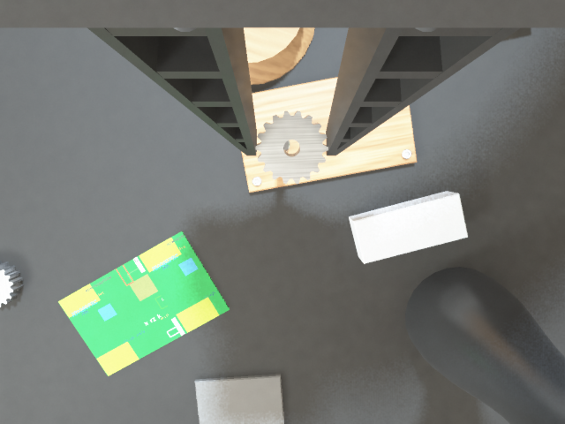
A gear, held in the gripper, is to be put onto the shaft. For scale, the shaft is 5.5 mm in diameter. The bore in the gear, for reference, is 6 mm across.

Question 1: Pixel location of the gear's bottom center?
(291, 145)
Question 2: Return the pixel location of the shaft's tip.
(283, 144)
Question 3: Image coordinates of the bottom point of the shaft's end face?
(283, 150)
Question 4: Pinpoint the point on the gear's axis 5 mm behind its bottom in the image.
(291, 147)
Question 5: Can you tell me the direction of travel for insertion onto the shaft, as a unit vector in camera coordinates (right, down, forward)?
[0.00, -0.14, 0.99]
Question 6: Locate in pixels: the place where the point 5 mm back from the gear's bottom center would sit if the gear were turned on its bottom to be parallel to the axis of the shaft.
(291, 145)
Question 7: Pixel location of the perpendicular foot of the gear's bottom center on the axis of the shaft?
(282, 144)
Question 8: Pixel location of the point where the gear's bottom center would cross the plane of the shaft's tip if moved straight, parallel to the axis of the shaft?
(291, 146)
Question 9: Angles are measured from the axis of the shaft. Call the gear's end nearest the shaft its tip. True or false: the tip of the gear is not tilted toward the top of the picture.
False
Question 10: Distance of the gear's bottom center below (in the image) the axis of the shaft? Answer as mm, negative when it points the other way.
+0.6
